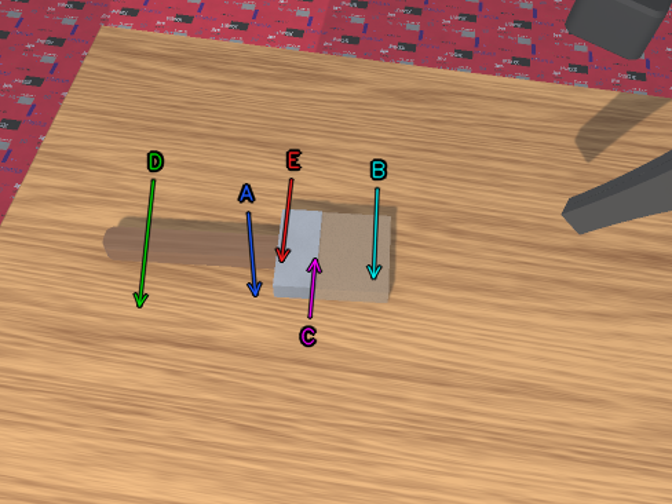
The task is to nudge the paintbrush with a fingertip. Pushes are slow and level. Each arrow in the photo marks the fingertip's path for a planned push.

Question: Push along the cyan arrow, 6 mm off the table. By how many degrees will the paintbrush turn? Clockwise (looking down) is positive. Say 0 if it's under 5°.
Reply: 27
